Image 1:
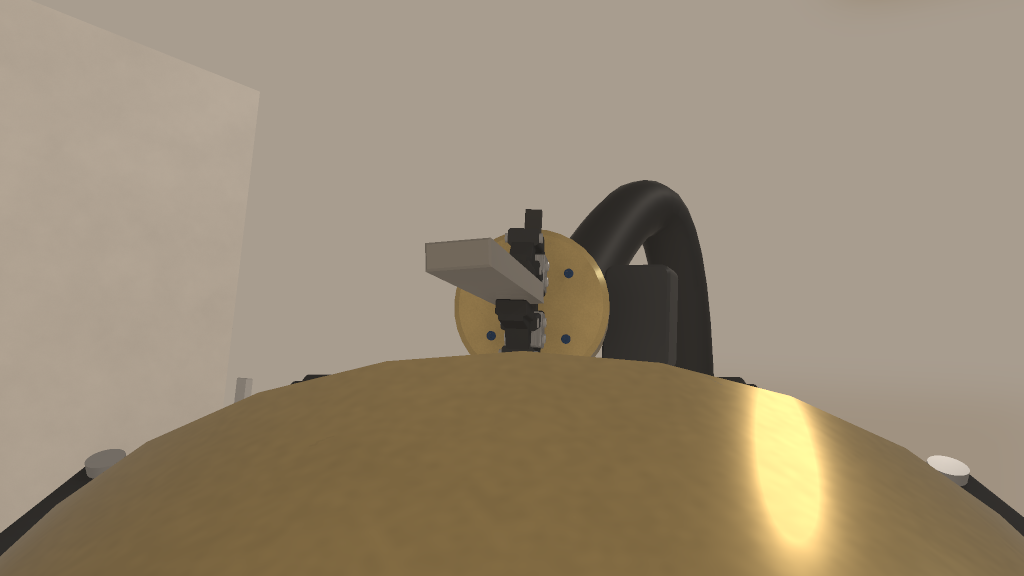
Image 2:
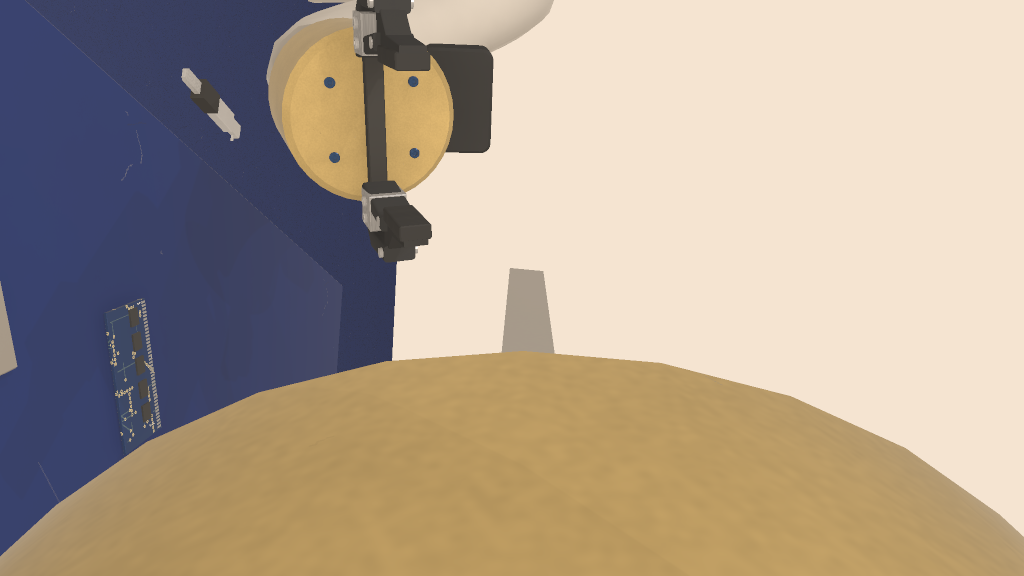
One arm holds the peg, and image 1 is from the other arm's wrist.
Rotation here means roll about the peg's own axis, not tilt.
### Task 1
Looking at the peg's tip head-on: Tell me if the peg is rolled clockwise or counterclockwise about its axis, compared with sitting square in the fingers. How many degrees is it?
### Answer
counterclockwise, 5 deg
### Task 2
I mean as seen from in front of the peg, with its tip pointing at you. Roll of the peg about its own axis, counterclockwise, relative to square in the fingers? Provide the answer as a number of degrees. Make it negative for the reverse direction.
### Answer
5
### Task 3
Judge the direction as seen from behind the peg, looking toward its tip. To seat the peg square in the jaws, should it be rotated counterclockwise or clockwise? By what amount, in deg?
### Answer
counterclockwise, 5 deg
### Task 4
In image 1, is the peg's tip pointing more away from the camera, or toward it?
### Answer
toward
